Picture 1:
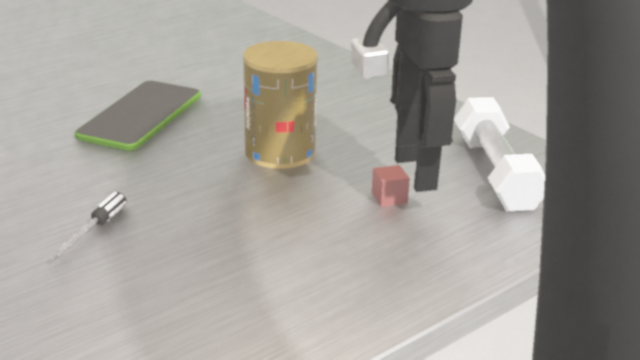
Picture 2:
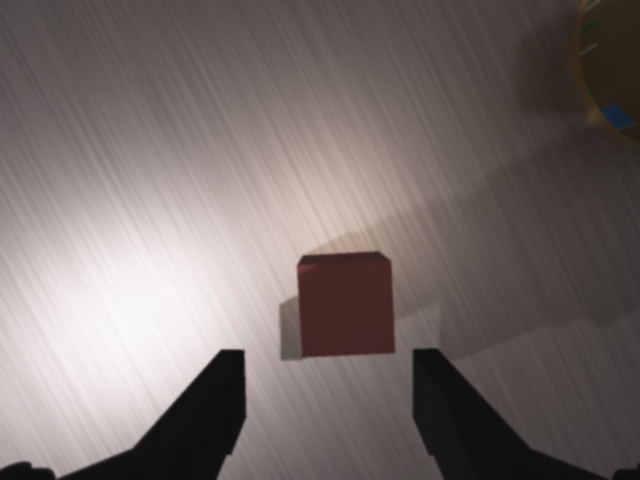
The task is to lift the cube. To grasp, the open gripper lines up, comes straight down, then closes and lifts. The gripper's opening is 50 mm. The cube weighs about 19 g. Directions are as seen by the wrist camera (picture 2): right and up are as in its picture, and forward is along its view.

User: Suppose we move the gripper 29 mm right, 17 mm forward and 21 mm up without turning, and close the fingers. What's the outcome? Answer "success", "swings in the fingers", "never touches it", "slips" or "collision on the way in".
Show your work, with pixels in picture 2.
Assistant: Open fingertips: [339, 303] and [484, 302]
Their height above the table: 7 mm
Way in: a finger hits the cube at [339, 353].
Answer: collision on the way in

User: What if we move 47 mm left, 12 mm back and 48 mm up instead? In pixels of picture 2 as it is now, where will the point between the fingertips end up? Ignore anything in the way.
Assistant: [154, 222]

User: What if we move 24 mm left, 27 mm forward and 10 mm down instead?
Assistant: [262, 382]

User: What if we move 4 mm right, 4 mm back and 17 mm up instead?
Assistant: [343, 328]
